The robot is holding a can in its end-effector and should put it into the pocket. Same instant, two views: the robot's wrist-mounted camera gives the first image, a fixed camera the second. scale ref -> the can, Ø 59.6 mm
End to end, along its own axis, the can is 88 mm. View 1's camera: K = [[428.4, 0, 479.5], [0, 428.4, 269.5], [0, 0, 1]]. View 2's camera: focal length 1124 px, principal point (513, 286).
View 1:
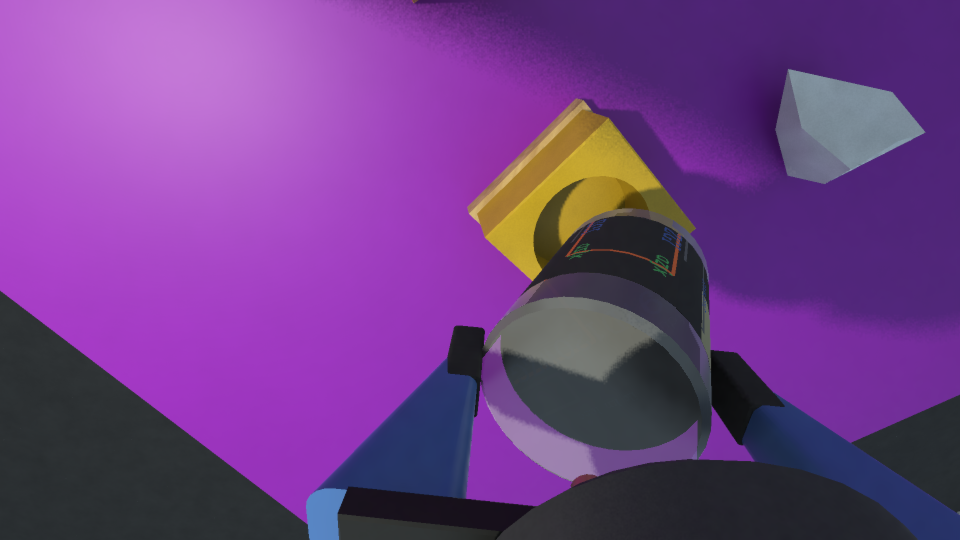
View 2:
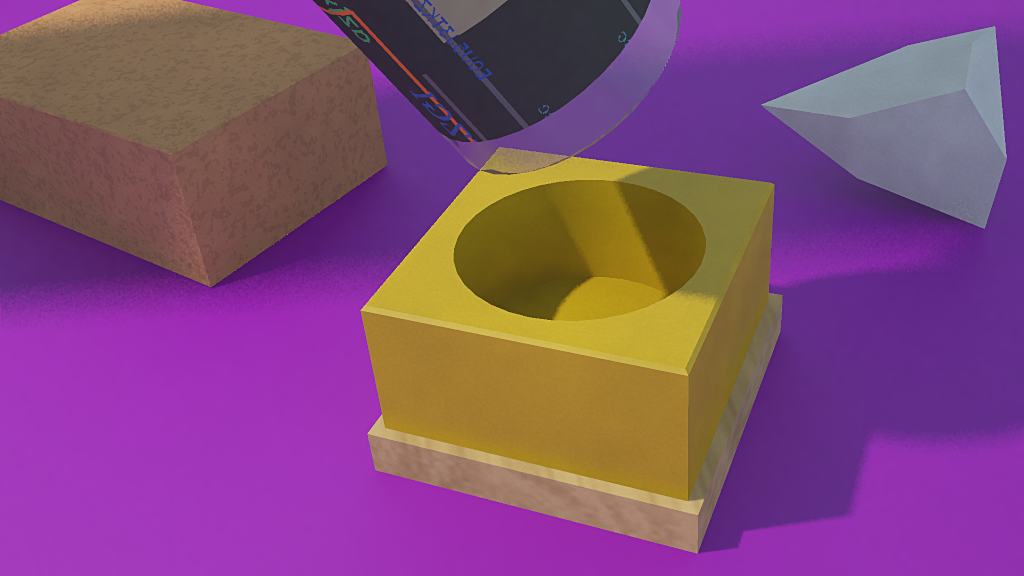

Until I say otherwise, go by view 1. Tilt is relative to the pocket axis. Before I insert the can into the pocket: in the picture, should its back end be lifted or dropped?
Dropped
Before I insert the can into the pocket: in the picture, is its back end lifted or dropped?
Lifted
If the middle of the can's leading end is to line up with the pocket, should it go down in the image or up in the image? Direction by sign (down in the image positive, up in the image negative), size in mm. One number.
-0.2
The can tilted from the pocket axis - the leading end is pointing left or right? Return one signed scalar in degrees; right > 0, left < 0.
32
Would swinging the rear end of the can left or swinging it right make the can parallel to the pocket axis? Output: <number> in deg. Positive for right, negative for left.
32
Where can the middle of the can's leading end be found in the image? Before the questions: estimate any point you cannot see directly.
(629, 275)
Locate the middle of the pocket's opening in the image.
(592, 235)
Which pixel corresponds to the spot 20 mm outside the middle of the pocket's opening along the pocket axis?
(606, 251)
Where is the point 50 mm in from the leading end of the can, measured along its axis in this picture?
(607, 333)
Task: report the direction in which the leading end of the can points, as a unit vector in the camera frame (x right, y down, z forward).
[0.43, -0.37, 0.82]
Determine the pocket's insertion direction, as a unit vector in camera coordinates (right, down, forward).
[-0.11, -0.44, 0.89]
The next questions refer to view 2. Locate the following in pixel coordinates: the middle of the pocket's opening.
(578, 244)
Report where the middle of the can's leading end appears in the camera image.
(567, 75)
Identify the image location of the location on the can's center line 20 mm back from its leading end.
(517, 12)
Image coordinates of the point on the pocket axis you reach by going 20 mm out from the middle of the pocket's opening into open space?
(574, 174)
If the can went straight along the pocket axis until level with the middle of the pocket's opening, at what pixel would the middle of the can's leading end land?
(578, 244)
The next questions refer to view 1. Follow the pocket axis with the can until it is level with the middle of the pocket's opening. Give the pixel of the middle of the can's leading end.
(592, 236)
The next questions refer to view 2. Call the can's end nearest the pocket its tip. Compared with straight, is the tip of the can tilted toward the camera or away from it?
The tip is tilted 12° away from the camera.
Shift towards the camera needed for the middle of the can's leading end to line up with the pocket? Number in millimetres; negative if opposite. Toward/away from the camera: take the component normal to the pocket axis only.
-0.2
